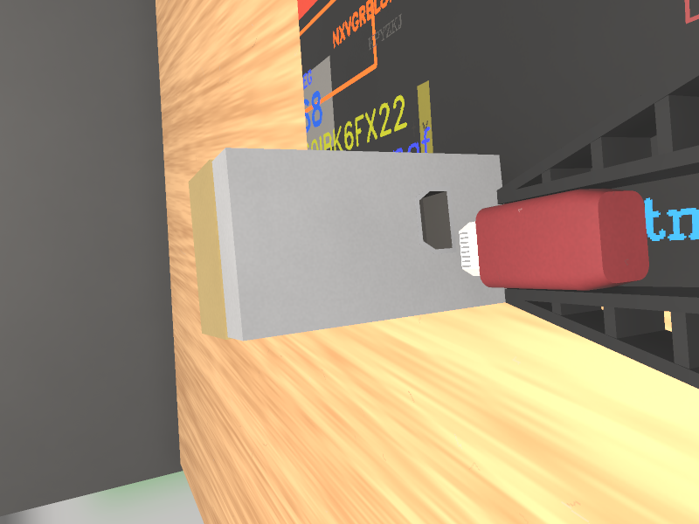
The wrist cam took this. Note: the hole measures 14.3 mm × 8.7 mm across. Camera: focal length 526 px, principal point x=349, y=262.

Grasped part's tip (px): x=473, y=249
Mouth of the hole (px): x=435, y=220
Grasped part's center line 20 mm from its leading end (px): x=527, y=244
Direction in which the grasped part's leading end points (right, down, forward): [-0.37, 0.03, 0.93]
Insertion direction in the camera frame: [-0.46, 0.06, 0.89]
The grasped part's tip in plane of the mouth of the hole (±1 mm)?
Yes
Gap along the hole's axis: 0.7 mm
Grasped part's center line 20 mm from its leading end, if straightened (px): x=533, y=241
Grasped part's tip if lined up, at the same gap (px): x=437, y=219
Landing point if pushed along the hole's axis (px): x=471, y=249
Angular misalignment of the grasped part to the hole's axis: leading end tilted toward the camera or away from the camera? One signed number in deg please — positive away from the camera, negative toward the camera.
6
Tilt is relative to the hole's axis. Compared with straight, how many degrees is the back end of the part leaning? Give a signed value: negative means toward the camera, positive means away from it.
-6°
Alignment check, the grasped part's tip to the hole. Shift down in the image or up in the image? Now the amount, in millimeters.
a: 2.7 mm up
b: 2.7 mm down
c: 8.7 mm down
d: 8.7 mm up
d
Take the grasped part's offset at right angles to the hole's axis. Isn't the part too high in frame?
No
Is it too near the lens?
No
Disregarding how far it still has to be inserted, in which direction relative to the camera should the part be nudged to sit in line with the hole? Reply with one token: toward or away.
toward
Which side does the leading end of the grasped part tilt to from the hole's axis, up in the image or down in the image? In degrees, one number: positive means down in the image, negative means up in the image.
-1
